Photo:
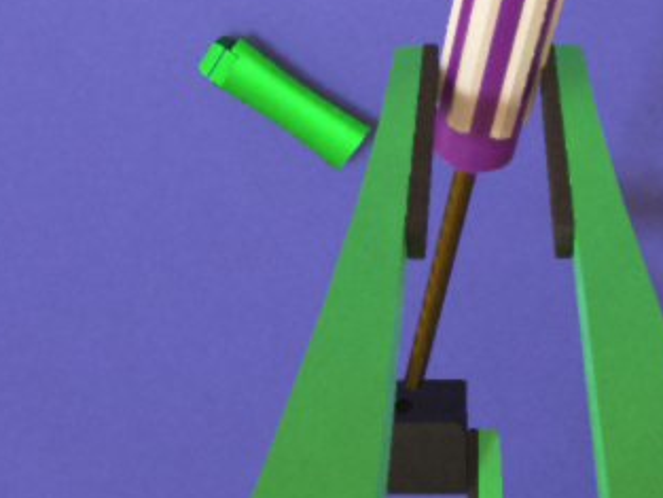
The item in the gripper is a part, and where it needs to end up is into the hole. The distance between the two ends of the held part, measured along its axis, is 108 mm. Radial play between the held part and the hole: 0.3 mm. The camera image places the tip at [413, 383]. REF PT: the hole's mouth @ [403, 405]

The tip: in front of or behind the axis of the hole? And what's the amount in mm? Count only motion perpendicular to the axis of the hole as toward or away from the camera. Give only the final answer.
0 mm
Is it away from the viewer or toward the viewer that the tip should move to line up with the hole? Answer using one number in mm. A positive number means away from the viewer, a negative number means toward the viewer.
0
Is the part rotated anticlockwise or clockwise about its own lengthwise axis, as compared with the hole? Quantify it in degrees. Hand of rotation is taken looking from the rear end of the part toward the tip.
Can't tell exactly from this view: probably between 6.0 degrees clockwise and 29.0 degrees anticlockwise. I'd look again from closer, or from another side.
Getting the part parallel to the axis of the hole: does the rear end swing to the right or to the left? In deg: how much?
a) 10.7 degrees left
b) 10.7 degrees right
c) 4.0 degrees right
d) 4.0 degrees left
a
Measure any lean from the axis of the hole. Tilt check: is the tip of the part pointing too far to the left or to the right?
left
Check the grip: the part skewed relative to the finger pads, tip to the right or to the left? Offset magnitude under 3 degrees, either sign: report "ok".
Left
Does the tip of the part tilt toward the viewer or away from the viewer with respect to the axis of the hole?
Away
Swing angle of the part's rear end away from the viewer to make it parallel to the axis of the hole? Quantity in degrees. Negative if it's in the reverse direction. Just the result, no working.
+12.4
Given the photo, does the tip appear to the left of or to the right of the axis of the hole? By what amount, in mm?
2 mm right
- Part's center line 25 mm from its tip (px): [435, 292]
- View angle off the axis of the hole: 47.9 degrees
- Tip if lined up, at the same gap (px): [401, 383]
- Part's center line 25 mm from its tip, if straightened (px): [408, 272]
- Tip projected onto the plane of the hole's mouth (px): [414, 406]
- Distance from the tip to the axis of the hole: 2 mm
